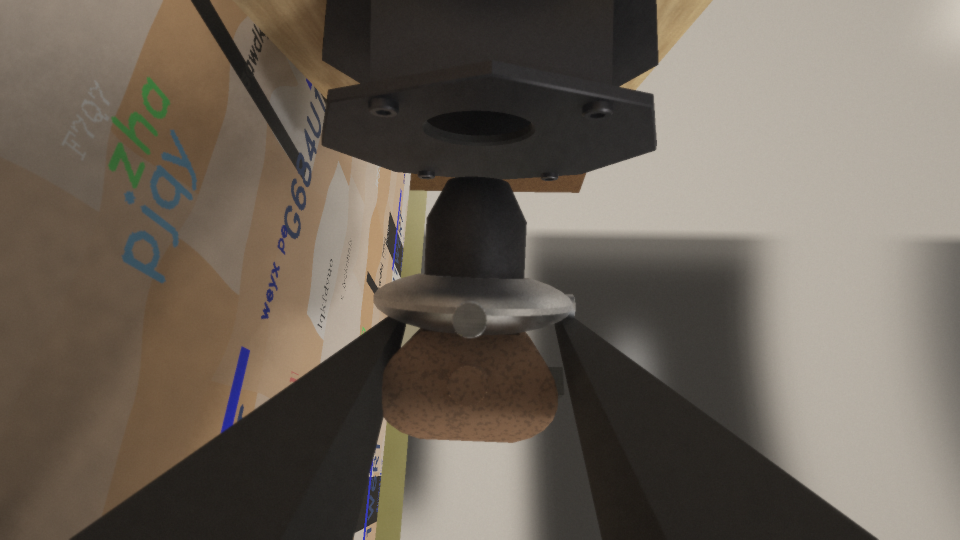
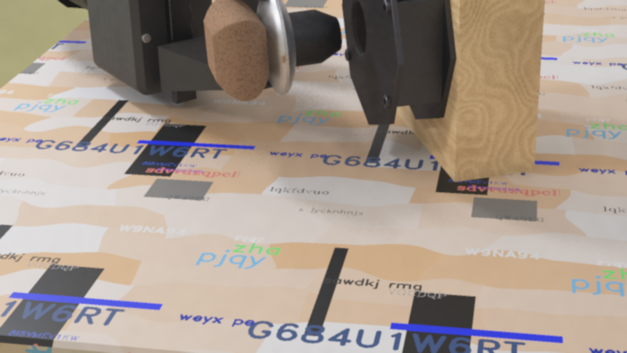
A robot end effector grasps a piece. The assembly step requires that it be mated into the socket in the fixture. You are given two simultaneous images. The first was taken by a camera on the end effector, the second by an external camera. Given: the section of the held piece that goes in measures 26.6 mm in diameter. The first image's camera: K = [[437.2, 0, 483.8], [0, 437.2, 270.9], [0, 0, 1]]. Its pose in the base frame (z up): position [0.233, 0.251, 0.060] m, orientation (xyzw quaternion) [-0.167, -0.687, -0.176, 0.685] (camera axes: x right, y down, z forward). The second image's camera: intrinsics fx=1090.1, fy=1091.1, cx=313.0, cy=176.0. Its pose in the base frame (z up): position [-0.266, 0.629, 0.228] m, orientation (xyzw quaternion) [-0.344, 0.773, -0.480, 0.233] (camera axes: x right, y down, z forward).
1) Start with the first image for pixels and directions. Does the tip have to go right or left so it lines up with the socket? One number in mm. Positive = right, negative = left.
-0.1
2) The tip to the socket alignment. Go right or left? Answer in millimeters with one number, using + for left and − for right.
+0.1
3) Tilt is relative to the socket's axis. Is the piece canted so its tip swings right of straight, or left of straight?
Right
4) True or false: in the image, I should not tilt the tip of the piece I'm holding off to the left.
False
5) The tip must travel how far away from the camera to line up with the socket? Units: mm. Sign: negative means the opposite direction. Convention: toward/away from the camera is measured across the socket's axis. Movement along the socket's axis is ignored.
-5.4
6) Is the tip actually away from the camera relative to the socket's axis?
yes
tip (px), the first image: [478, 182]
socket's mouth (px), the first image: [478, 130]
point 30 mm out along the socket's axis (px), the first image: [477, 249]
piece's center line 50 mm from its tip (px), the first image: [470, 370]
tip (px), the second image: [337, 33]
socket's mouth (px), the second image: [358, 27]
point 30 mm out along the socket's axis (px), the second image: [300, 34]
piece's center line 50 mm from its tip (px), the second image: [238, 47]
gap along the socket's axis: 12.2 mm
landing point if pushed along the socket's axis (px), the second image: [361, 31]
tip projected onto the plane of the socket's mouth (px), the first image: [479, 136]
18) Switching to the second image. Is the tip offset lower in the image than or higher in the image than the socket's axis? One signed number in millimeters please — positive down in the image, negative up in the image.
+1.7
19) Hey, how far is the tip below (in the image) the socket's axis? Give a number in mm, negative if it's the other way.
+1.7
